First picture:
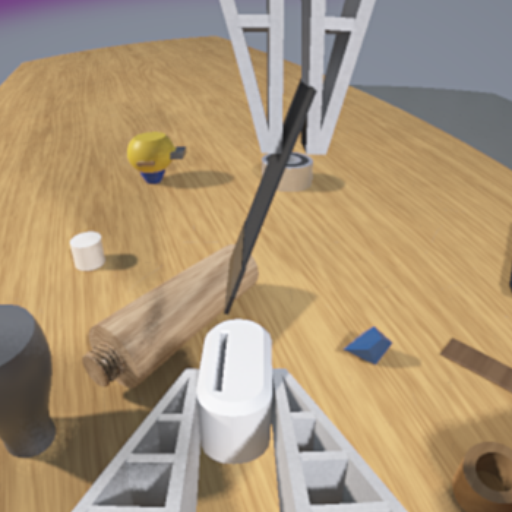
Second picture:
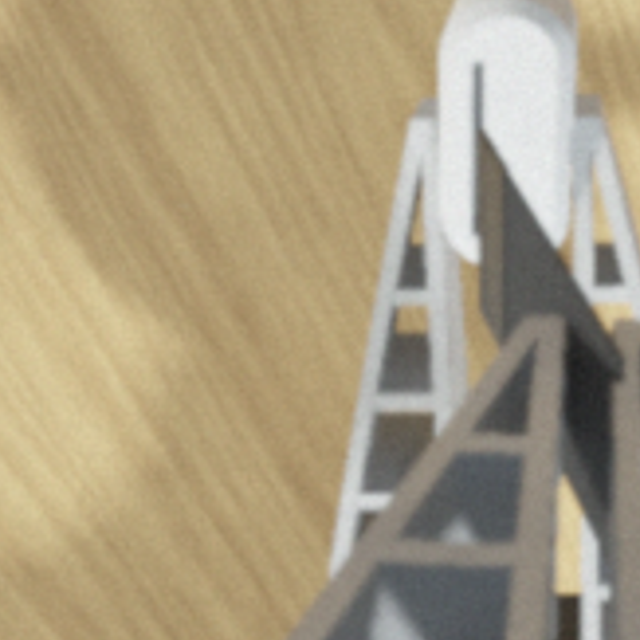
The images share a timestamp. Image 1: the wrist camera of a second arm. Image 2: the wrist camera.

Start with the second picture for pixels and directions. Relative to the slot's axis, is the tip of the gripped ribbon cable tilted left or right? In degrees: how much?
left, 20°
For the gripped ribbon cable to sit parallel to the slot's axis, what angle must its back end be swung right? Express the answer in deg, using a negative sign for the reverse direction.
-20
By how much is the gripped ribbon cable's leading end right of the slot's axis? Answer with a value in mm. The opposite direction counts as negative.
+2.1
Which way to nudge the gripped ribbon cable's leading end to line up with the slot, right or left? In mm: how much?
left, 2.1 mm
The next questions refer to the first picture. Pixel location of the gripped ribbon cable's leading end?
(229, 284)
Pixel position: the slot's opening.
(221, 358)
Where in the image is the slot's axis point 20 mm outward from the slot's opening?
(218, 277)
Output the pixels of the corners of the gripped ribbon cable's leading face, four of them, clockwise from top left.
(229, 259), (233, 261), (228, 315), (223, 313)
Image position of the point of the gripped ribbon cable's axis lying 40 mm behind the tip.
(302, 97)
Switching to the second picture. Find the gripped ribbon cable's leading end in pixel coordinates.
(481, 221)
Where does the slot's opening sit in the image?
(477, 151)
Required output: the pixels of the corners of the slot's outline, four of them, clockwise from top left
(470, 61), (485, 61), (484, 236), (470, 235)
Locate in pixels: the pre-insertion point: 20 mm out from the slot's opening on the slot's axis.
(460, 225)
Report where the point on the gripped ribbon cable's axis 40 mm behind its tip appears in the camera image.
(604, 447)
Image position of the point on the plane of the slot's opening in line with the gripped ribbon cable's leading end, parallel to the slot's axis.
(495, 153)
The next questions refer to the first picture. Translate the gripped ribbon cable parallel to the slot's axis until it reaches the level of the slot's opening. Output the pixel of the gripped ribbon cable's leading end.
(231, 359)
